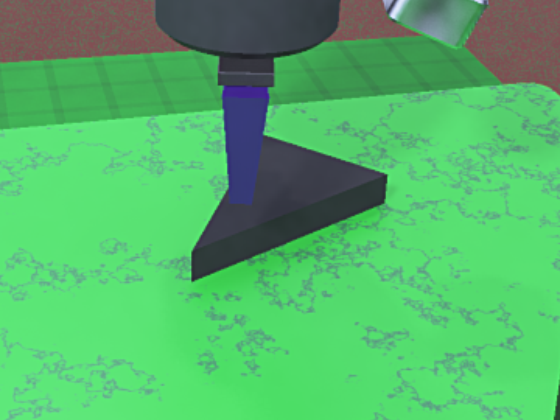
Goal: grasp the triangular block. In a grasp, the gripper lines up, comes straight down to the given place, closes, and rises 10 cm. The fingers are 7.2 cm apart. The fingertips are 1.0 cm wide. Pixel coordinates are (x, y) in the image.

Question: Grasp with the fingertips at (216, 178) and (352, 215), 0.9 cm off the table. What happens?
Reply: It's held firmly, and lifts cleanly.
